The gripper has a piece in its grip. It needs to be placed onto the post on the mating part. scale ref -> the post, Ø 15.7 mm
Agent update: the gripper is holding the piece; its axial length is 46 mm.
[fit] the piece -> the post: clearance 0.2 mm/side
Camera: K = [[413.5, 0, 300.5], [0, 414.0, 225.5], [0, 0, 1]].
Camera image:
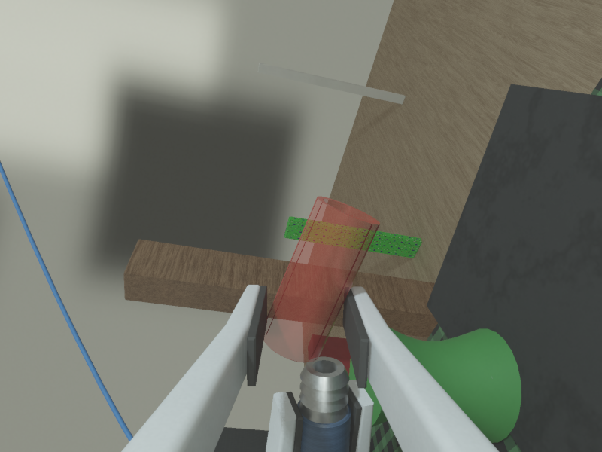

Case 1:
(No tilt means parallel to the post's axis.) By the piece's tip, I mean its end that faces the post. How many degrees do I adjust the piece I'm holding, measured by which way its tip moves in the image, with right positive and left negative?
20.8°
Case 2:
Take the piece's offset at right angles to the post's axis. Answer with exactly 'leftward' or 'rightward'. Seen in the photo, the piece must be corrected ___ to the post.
rightward
